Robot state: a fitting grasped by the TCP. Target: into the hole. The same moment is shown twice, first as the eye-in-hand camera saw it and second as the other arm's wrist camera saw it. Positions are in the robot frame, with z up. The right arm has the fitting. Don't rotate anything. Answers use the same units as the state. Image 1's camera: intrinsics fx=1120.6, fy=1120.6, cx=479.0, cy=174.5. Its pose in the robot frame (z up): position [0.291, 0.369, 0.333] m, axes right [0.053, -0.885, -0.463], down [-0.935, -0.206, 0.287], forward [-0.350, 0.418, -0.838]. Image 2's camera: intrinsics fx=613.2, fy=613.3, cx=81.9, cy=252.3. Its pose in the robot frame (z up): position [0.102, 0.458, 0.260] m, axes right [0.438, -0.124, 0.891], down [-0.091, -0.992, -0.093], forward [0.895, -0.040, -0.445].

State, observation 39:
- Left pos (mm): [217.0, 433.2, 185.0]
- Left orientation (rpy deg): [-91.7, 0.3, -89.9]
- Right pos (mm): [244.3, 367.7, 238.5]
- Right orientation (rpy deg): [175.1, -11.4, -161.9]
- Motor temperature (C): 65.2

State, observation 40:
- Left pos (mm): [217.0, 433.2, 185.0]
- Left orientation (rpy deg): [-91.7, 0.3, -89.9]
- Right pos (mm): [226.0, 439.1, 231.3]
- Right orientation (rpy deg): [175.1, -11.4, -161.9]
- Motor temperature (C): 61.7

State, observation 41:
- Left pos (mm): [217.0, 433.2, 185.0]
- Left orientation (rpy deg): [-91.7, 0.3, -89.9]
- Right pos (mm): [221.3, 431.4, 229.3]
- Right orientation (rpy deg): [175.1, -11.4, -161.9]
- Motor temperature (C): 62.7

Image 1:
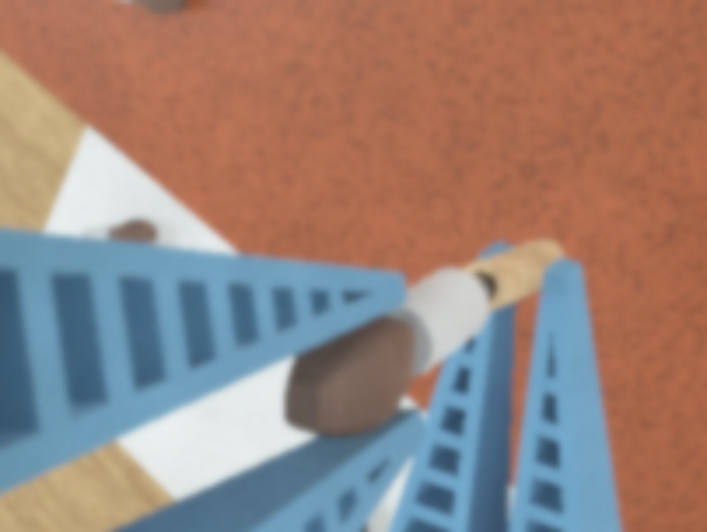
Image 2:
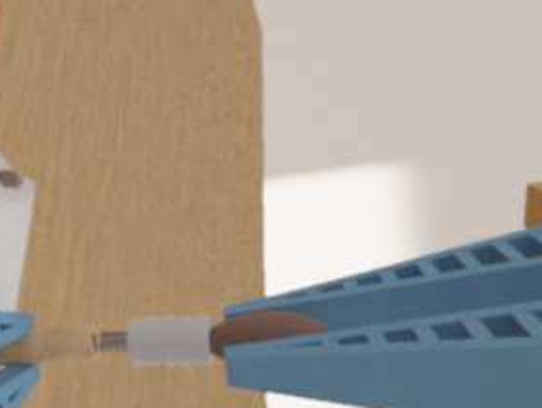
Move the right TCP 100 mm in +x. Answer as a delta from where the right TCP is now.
[100.0, 0.0, 0.0]
